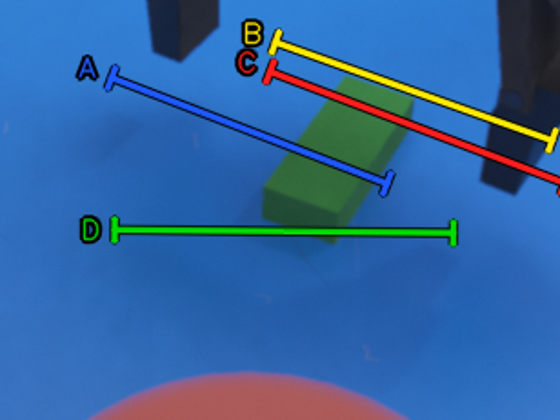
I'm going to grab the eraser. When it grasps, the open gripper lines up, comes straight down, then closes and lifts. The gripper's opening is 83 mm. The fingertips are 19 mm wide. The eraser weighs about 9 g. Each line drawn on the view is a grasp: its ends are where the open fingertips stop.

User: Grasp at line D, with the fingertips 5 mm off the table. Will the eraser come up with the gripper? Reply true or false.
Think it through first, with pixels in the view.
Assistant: Open fingertips: [114, 229] and [453, 232]
Way in: clear.
The fingers overlap it by 6 mm from their tips.
They meet a corner or a slope.
That's too steep for friction to hold.
Answer: false
